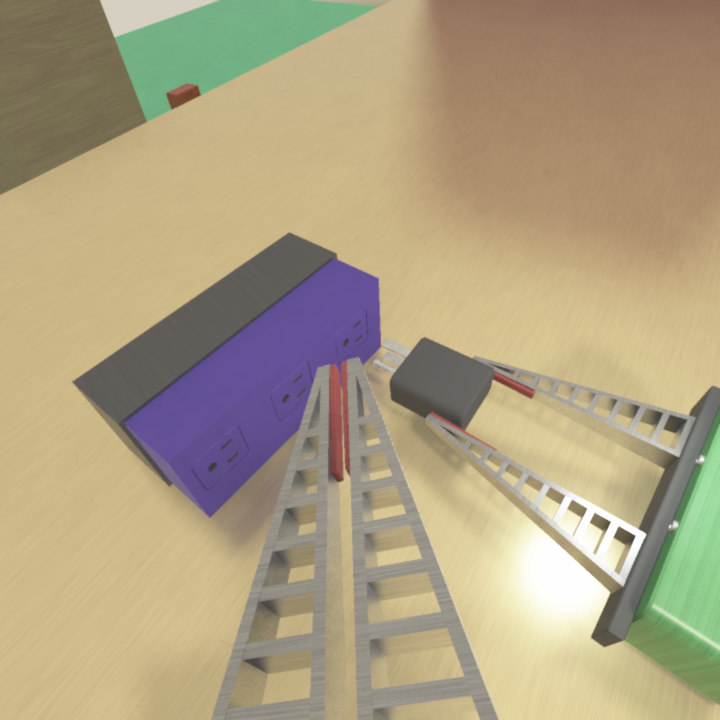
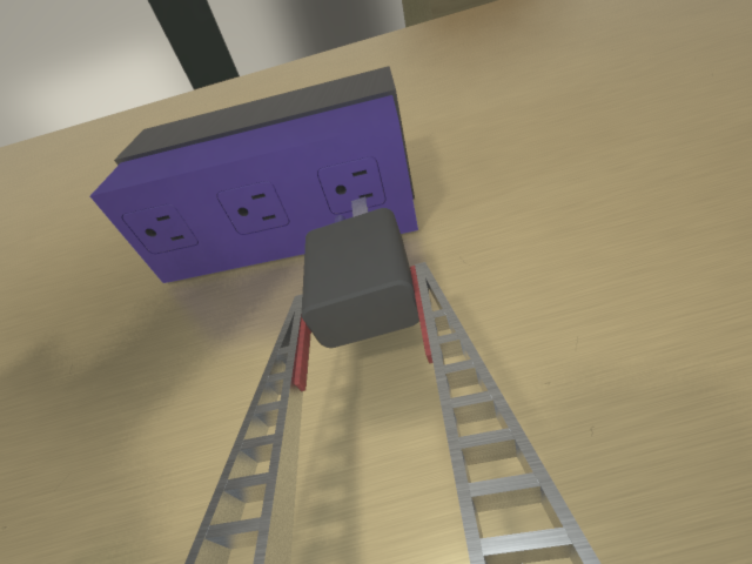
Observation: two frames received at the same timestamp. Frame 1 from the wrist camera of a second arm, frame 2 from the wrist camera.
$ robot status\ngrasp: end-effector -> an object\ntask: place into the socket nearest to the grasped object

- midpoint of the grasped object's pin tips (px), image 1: (379, 354)
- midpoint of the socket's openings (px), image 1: (352, 336)
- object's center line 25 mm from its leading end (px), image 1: (416, 372)
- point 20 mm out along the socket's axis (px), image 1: (379, 351)
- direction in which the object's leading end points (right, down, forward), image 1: [-0.81, -0.41, 0.42]
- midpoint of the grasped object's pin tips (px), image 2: (352, 215)
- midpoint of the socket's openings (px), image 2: (352, 187)
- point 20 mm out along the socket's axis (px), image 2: (352, 210)
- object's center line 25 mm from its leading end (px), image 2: (356, 249)
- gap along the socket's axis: 21 mm
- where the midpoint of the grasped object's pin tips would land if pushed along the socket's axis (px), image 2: (352, 190)
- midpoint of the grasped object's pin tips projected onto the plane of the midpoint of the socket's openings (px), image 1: (351, 339)

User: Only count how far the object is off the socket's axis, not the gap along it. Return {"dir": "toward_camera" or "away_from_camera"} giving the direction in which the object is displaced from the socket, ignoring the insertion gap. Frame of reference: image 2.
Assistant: {"dir": "away_from_camera"}

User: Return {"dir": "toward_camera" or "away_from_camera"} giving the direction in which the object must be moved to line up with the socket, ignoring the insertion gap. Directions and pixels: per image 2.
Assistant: {"dir": "toward_camera"}

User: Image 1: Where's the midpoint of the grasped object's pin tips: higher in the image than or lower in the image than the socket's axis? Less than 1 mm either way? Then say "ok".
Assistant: lower
